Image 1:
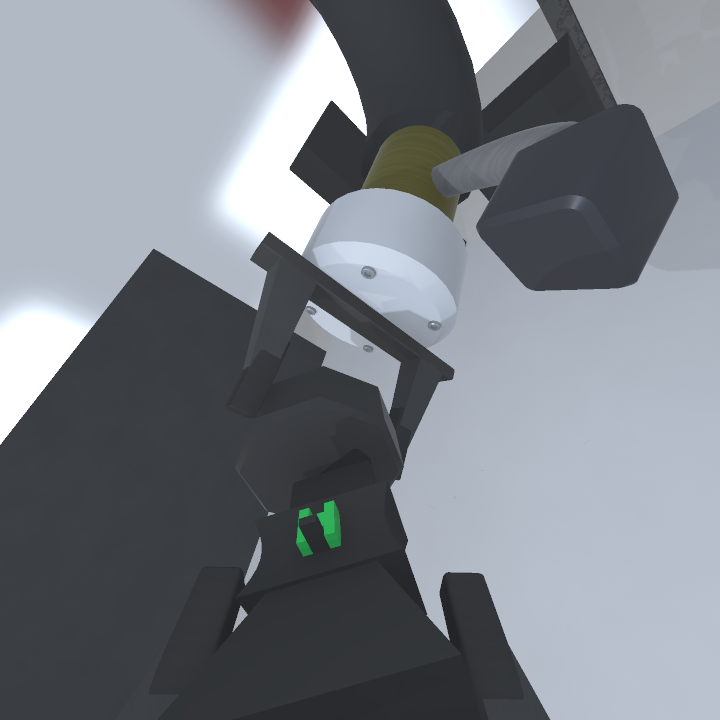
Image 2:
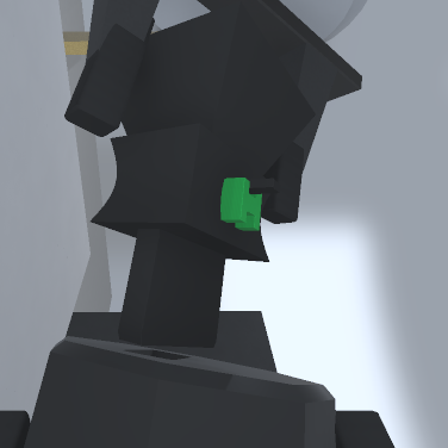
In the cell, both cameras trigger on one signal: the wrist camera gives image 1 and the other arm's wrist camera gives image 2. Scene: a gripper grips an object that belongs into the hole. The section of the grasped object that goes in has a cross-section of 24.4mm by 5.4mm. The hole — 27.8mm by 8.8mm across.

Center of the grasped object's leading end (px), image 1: (333, 477)
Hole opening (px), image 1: (333, 478)
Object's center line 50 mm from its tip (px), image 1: (340, 698)
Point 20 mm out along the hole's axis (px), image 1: (331, 538)
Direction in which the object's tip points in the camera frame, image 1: [-0.10, -0.38, 0.92]
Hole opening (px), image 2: (161, 354)
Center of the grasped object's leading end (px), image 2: (170, 344)
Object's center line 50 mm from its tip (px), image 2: (206, 109)
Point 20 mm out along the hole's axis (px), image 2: (178, 249)
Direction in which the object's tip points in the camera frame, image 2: [-0.16, 0.92, -0.36]
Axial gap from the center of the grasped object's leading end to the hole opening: 2 mm
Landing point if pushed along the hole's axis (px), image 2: (169, 356)
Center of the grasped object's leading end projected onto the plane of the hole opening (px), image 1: (333, 472)

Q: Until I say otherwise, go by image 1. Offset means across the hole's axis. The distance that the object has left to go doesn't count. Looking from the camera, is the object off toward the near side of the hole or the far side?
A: Near side

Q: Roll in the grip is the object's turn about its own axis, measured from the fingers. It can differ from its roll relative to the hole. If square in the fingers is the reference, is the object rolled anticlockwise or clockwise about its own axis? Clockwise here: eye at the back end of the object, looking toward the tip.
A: Anticlockwise

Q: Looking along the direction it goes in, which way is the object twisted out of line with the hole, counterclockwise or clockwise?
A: It's twisted 26° clockwise out of line.

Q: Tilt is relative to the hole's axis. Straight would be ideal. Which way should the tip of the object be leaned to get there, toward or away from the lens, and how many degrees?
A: Toward the lens, 3°

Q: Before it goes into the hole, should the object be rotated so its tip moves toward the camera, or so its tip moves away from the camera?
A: It should be rotated so its tip moves toward the camera.

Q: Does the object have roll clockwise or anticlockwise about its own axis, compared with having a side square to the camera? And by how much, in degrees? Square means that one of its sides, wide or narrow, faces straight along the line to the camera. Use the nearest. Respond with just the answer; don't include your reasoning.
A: Anticlockwise, 17°

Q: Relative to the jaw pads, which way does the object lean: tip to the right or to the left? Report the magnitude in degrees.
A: Left, 5°

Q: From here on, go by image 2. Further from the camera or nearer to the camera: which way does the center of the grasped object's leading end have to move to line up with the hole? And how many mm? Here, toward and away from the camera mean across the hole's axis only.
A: Further, 2 mm

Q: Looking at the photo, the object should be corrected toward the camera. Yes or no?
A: No
